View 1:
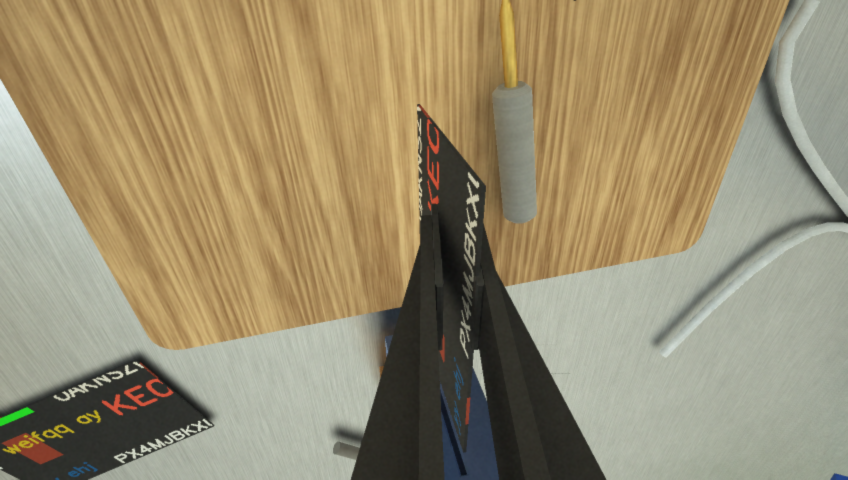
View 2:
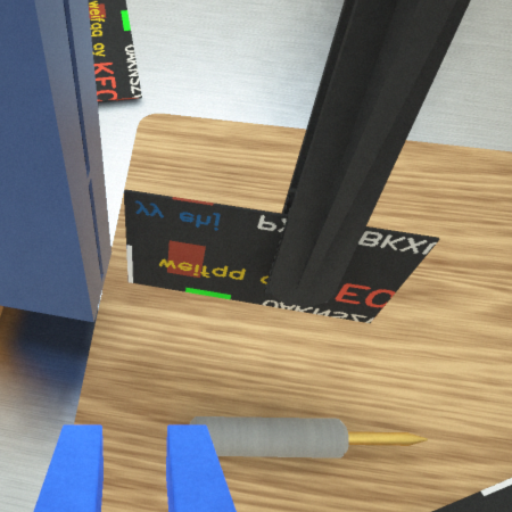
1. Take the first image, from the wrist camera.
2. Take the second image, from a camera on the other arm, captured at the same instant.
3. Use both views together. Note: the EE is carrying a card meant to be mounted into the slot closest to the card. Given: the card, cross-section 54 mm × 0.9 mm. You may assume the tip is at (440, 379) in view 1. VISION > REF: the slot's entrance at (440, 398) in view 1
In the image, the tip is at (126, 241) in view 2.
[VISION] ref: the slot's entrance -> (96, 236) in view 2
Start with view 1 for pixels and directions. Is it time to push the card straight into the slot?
Yes. It's lined up and straight, so push it straight in.
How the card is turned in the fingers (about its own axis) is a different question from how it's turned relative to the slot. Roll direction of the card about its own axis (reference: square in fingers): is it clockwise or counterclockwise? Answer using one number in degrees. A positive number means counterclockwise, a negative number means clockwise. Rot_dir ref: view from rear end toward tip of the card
+13
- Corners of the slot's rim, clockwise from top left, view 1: (421, 343), (425, 342), (466, 471), (460, 472)
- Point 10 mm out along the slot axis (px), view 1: (440, 379)
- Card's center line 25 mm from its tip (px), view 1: (441, 326)
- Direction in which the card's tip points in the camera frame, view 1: [0.01, 0.84, 0.55]
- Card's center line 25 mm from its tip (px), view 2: (203, 254)
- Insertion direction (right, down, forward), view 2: [-0.98, -0.17, 0.11]
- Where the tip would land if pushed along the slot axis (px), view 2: (97, 236)
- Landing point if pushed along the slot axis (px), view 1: (440, 397)
